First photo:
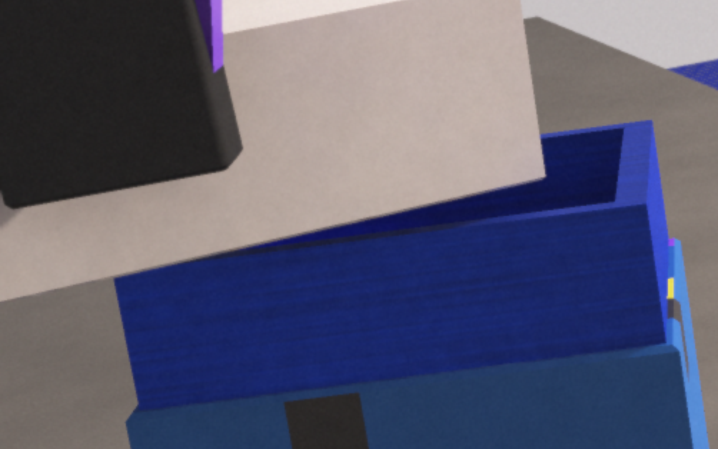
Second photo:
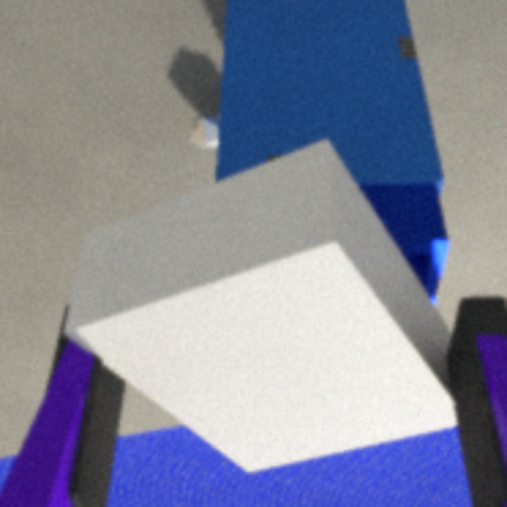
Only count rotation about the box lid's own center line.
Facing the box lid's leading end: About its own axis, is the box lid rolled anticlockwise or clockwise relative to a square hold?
clockwise
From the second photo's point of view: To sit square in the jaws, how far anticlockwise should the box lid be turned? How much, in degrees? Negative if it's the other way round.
-27
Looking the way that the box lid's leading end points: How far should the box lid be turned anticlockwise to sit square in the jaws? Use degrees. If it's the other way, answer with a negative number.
-27
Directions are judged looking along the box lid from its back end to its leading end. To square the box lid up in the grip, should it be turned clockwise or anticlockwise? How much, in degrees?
clockwise, 27°
